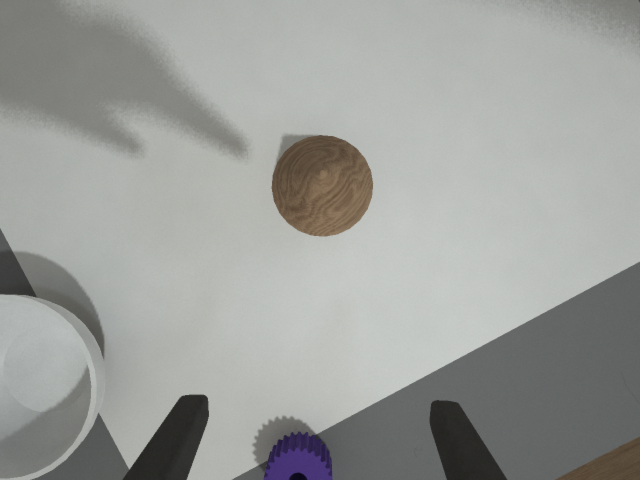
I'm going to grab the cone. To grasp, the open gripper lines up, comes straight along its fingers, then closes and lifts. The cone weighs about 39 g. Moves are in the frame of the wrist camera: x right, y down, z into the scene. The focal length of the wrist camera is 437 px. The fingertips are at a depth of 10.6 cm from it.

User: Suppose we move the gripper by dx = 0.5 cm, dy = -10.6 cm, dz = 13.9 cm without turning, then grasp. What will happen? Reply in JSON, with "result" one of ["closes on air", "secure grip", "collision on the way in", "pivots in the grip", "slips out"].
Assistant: {"result": "closes on air"}

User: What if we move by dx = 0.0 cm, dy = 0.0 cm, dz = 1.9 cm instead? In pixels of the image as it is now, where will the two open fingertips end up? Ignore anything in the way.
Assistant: (225, 382) and (413, 386)

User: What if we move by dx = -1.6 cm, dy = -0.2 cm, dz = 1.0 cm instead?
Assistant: (156, 386) and (359, 391)

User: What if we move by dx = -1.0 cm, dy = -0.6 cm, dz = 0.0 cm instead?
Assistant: (168, 383) and (389, 388)

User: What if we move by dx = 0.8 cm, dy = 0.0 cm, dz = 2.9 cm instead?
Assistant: (257, 371) and (431, 376)

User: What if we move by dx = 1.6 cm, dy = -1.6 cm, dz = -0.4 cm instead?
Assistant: (271, 345) and (501, 351)

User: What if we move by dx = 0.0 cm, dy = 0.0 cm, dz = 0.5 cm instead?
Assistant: (215, 400) and (427, 405)

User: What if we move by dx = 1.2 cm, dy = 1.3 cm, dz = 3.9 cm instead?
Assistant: (273, 402) and (435, 406)
